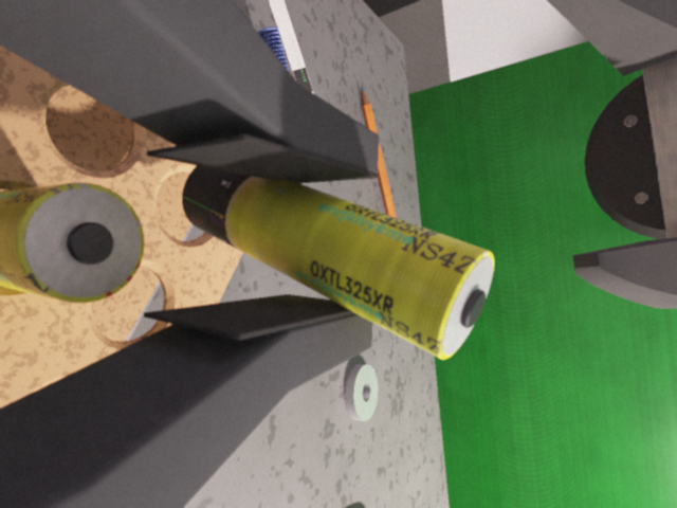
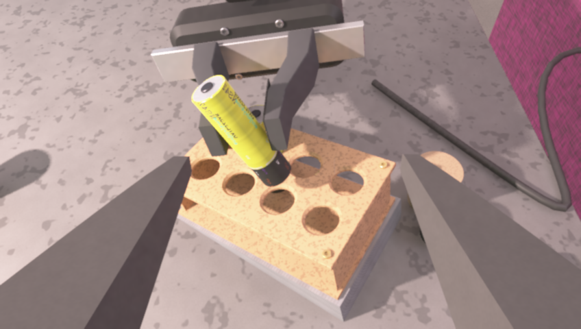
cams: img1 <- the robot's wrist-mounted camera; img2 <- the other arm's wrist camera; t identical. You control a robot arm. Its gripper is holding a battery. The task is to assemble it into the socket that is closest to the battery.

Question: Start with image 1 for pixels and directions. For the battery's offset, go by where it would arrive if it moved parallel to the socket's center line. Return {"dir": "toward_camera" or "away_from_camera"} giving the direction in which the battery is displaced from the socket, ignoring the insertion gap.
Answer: {"dir": "toward_camera"}
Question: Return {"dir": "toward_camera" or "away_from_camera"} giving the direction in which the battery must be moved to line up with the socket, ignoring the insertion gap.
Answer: {"dir": "away_from_camera"}
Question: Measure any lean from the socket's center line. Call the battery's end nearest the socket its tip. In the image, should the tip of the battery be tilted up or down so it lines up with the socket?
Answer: down
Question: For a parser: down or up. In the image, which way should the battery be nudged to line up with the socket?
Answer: down
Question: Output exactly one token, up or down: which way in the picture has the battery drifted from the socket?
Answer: up
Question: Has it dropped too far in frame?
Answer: No
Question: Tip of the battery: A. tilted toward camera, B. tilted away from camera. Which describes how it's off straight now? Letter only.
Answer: B
